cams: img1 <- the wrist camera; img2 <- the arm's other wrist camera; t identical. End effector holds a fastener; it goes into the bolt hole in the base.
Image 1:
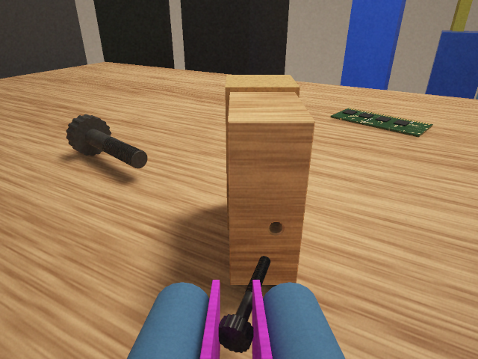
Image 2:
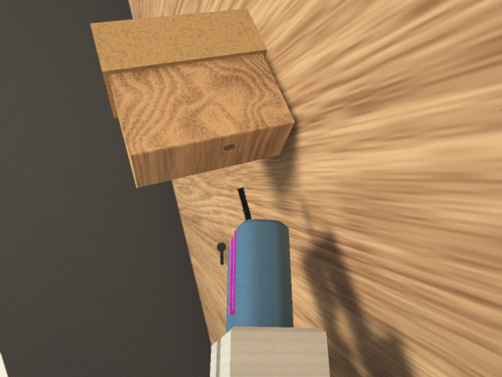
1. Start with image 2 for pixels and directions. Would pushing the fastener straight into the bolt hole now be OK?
No. Swing the fastener's rear end 6° right and 19° towards the camera, pivoting on its tip. Move the fastener 1 mm right and 4 mm towards the camera. Then slide it straight in.
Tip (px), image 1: (265, 260)
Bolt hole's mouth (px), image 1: (276, 228)
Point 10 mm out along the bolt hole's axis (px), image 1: (280, 251)
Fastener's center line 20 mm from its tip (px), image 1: (239, 323)
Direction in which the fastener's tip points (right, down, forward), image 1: [0.34, -0.44, 0.83]
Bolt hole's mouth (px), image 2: (229, 148)
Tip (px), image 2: (240, 188)
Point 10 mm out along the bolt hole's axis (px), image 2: (238, 173)
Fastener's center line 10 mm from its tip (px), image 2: (248, 216)
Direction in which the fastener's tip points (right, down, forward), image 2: [-0.26, -0.96, 0.04]
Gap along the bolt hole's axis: 13 mm
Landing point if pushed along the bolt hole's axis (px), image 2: (227, 154)
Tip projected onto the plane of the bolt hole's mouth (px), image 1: (261, 228)
